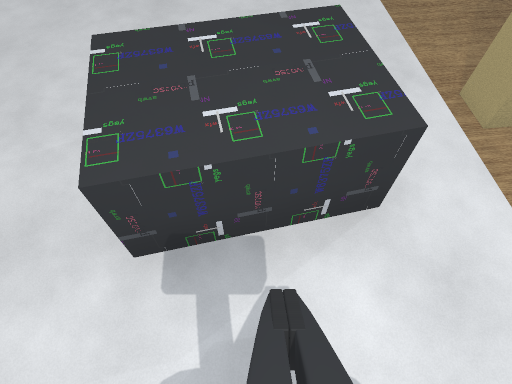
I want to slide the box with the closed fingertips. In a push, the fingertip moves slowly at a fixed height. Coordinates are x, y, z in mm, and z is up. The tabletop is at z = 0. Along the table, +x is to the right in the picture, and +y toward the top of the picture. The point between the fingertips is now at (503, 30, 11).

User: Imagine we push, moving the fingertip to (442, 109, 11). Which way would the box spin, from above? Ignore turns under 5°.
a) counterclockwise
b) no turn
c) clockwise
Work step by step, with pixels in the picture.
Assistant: The push goes from (282, 306) to (175, 172).
In the picture, it goes mostly up.
The center of mass is at (242, 124). Projected to the push's height, it's at (243, 151).
The push's line passes left of the center of mass.
Pushing up, left of the center of mass, turns it clockwise.
Answer: c

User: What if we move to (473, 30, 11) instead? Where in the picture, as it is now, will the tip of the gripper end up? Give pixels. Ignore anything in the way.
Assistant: (219, 306)

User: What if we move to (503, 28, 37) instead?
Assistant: (287, 295)

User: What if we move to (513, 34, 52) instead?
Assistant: (317, 265)

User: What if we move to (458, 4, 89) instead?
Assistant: (115, 332)
